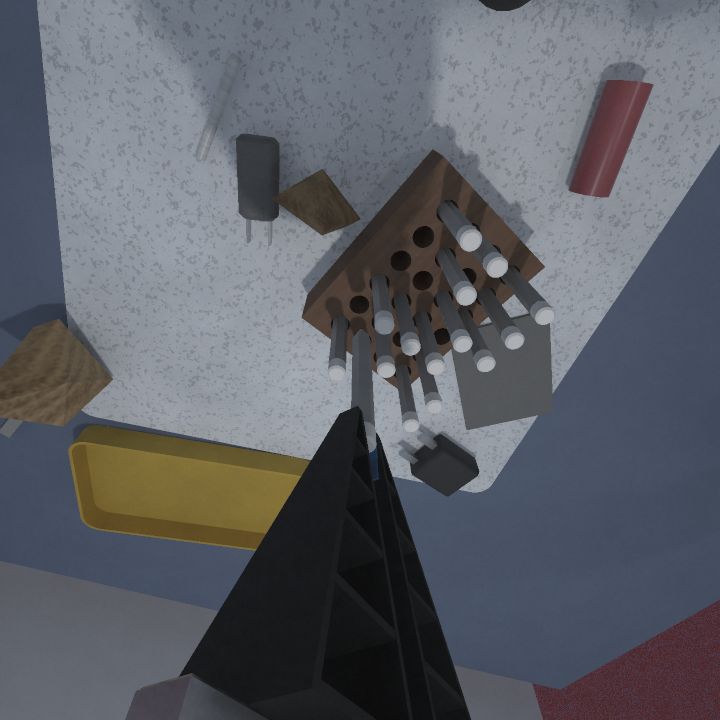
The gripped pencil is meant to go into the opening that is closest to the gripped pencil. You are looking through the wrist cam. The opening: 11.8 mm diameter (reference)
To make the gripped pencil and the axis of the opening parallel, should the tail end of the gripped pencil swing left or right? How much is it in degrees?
0°
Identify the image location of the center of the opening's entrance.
[359, 304]
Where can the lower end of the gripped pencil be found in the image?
[361, 328]
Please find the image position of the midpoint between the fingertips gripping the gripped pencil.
[360, 425]
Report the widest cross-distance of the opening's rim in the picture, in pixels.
20 px
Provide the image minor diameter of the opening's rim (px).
18 px
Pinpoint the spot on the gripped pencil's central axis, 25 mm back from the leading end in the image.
[361, 352]
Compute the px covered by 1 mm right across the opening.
1.7
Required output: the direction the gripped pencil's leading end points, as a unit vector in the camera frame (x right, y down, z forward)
[-0.01, -0.54, 0.84]
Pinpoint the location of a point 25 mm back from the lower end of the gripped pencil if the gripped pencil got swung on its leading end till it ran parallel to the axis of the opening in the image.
[361, 353]
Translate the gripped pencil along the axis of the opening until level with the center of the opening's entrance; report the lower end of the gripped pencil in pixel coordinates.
[361, 304]
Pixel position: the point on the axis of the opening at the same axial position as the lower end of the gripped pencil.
[359, 329]
